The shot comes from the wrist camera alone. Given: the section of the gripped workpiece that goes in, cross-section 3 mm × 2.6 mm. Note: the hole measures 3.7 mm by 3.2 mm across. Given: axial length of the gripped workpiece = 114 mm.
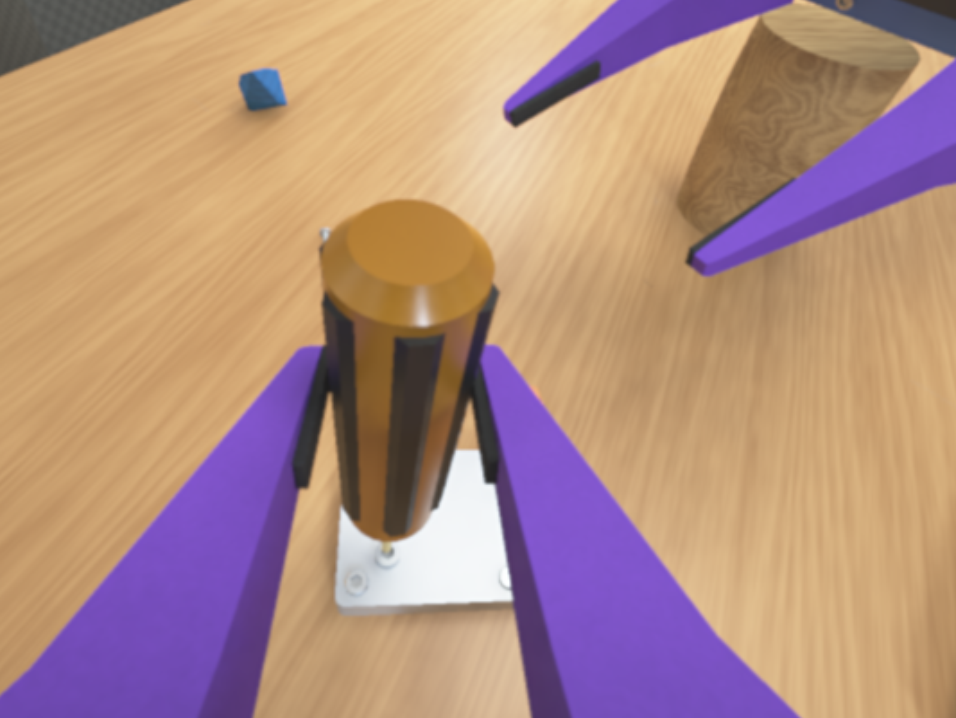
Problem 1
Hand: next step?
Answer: Move the gripped workpiece 1 mm to the near side. Then guide it straight in.
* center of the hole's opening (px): [387, 552]
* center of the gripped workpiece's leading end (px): [386, 547]
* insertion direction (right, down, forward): [-0.10, 0.64, 0.76]
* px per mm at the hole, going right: 3.6
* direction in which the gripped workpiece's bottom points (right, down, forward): [-0.11, 0.63, 0.77]
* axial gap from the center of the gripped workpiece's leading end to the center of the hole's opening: 2 mm
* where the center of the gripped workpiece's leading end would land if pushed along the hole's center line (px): [386, 549]
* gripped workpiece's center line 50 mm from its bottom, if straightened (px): [390, 467]
